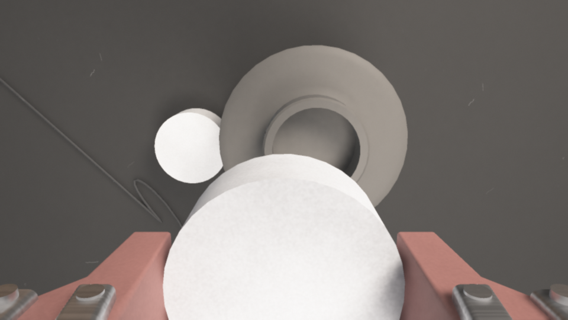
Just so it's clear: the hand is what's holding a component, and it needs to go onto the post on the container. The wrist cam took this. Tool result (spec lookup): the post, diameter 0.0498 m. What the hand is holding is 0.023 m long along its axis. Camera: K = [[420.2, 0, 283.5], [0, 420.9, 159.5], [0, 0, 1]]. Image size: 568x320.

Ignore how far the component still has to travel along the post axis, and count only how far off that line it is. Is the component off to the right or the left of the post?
It's off to the left.

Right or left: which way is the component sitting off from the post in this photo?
left

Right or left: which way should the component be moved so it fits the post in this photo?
right

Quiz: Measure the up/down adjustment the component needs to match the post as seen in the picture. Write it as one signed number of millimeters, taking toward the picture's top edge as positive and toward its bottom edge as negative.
+10.6 mm

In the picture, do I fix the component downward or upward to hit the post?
Fix it upward in the picture.
